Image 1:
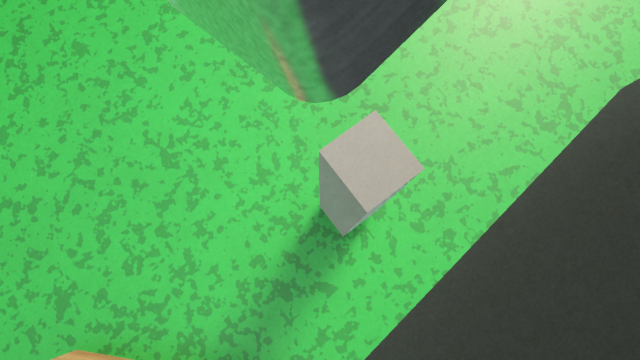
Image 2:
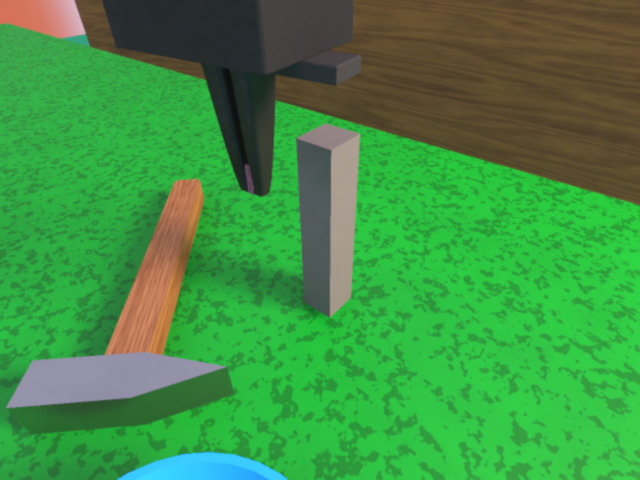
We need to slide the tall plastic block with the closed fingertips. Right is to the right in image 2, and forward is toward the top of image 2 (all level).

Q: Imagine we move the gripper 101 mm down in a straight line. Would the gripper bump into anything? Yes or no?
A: Yes
